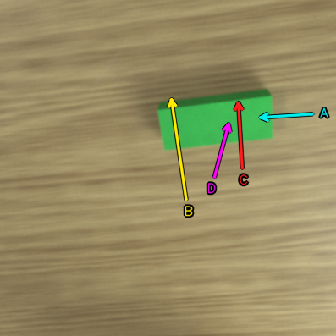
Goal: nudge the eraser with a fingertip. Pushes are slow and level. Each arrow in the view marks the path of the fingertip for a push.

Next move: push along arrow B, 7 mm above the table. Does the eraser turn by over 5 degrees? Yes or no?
Yes

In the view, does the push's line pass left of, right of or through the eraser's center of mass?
Left of it

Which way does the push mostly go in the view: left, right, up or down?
up
